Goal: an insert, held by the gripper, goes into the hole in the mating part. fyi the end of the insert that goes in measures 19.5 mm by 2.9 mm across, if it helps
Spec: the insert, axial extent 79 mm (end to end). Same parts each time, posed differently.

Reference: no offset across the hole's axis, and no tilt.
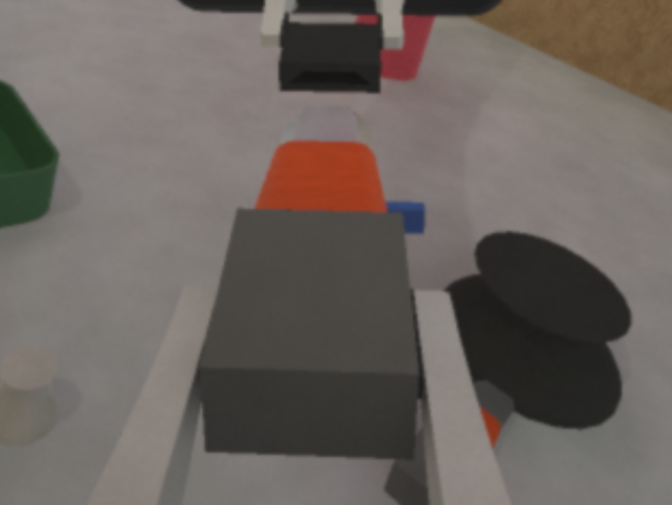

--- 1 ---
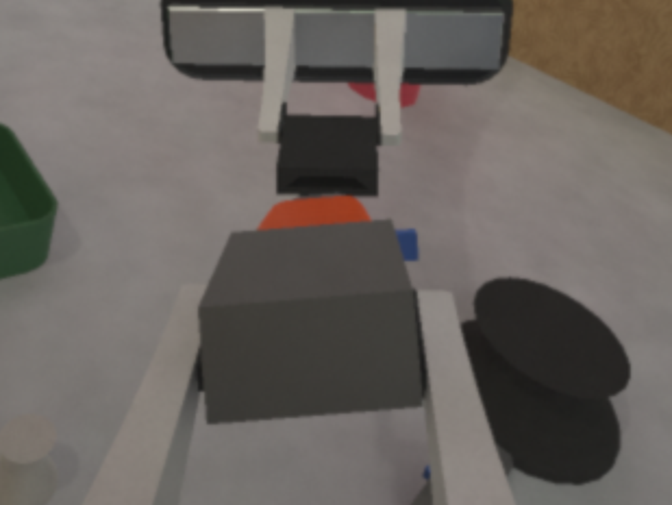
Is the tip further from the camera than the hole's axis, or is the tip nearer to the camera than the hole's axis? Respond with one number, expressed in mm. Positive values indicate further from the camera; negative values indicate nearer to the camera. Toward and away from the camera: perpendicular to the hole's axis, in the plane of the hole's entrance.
-2.9
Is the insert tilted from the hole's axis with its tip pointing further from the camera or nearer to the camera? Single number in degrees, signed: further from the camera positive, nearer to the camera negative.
22
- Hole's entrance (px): (327, 182)
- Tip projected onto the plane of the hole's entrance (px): (320, 171)

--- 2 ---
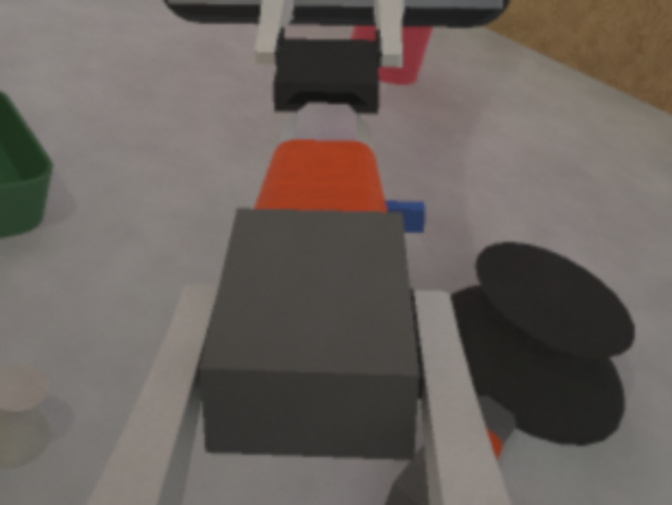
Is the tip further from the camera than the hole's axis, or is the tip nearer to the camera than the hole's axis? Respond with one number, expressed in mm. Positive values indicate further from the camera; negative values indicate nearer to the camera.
-2.2
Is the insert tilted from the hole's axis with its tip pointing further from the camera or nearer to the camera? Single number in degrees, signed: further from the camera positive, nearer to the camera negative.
0
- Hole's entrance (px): (326, 98)
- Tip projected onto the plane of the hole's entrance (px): (328, 90)

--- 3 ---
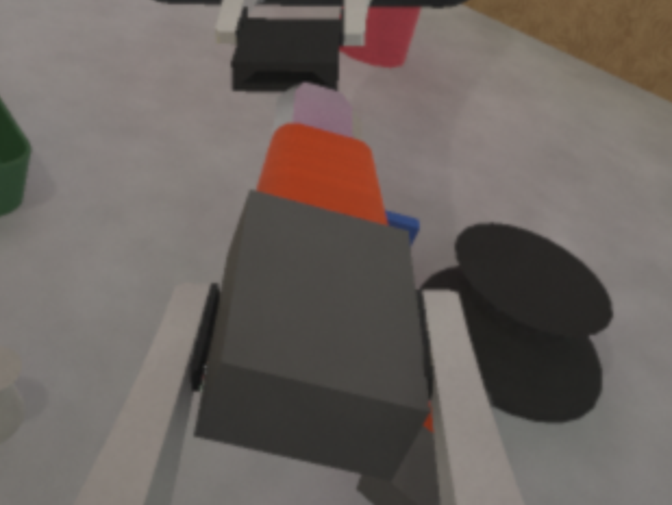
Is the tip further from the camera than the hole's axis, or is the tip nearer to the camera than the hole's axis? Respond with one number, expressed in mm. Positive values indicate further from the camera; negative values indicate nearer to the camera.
-2.0
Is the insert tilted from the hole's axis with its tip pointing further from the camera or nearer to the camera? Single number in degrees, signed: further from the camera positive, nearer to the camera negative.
-3
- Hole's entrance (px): (284, 77)
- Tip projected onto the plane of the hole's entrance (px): (323, 74)

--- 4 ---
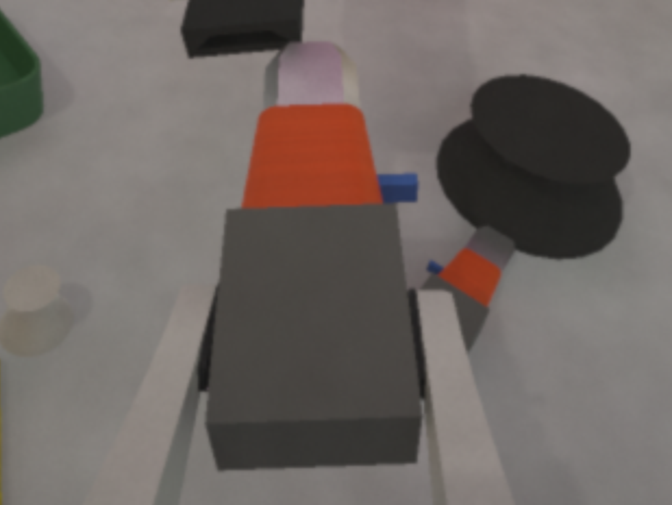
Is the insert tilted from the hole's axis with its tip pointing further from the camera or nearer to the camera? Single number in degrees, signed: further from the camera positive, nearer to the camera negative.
-2
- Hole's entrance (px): (241, 39)
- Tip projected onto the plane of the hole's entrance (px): (310, 43)

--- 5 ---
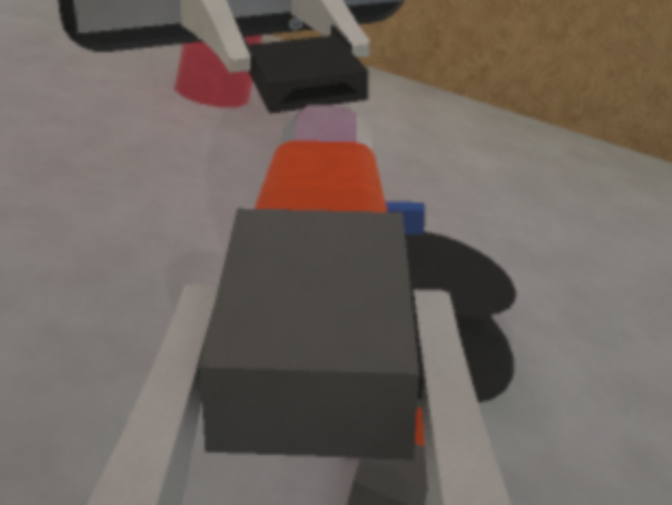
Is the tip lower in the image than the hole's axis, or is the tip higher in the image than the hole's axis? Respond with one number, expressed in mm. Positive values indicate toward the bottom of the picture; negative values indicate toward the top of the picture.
-1.4
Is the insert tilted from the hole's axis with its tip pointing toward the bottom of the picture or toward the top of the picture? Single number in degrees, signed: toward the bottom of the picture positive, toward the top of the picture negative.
-2
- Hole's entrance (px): (319, 92)
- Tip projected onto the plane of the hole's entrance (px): (313, 87)

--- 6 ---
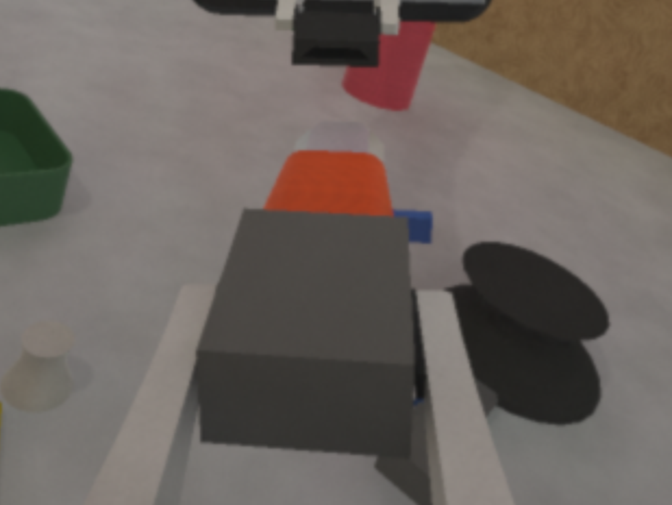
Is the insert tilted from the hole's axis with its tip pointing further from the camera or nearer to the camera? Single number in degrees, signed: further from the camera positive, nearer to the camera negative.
0
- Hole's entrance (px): (335, 53)
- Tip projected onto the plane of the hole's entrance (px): (343, 53)

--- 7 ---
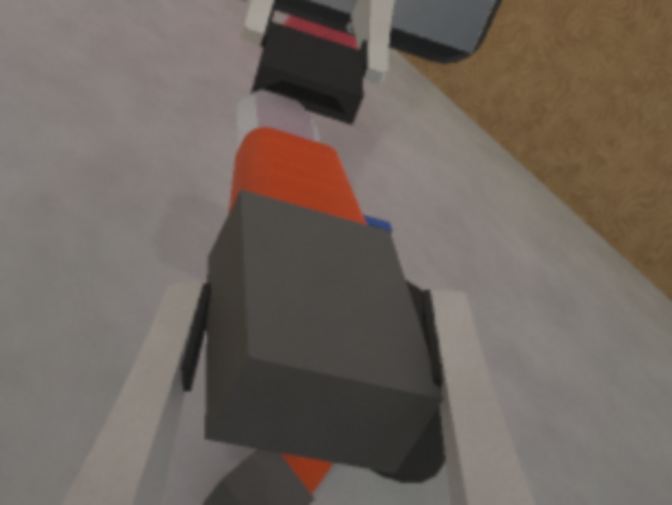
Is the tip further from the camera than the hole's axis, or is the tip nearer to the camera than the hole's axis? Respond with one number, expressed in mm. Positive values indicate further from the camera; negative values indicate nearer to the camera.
-1.0
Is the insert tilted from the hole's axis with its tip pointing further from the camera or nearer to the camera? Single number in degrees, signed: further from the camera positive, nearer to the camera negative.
-1
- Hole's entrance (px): (307, 95)
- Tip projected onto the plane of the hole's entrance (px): (280, 87)
